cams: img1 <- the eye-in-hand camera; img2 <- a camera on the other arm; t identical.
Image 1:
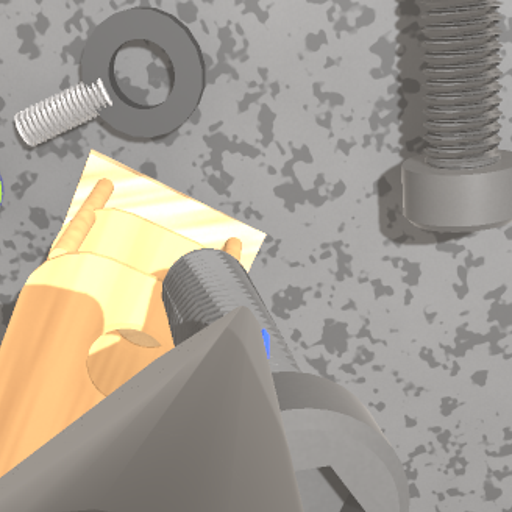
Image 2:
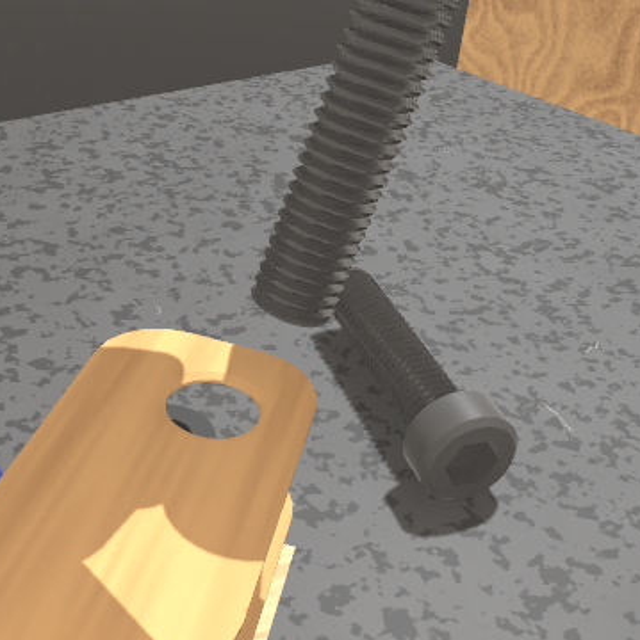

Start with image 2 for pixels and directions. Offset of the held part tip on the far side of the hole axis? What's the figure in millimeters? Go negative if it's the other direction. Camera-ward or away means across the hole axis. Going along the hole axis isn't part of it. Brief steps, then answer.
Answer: Image 2: tip at [290, 306], hole at [213, 404]
Image 1: tip at [206, 290], hole at [128, 368]
Let g be the gap along the axis, d the offset away from image 2's camera, and s the offset to the right in image 2
s ≈ 13.3 mm
In image 2 it looks 24.7 mm out along the axis: 0.79 g + 0.61 d - 0.03 s = 24.7
In image 1 it looks -22.0 mm out along the axis: 0.46 g - 0.89 d - 0.09 s = -22.0
Solving: g = 9.8 mm, d = 28.4 mm
So: 28.4

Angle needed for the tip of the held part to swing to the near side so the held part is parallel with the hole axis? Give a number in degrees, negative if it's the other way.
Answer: -7

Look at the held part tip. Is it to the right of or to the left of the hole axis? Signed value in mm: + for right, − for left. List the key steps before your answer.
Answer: Tip at [290, 306], hole at [213, 404]
Gap along the axis ≈ 9.6 mm
Pushed straight in, it lands at [283, 341]
Its miss has a component of 59.2 px right
Scale that way ≈ 4.46 px/mm
Offset = 59.2 / 4.46 = 13.3 mm
So: 13.3
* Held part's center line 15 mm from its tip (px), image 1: [214, 311]
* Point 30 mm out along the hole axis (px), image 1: [106, 429]
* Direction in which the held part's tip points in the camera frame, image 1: [-0.18, -0.42, 0.89]
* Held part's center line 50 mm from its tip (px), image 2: [373, 90]
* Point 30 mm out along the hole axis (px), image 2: [229, 281]
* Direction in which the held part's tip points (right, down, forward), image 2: [-0.33, 0.78, 0.53]
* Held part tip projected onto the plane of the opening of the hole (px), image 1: [210, 274]

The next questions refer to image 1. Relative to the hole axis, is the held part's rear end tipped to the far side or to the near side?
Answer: Near side

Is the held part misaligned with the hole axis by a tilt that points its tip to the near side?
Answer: No
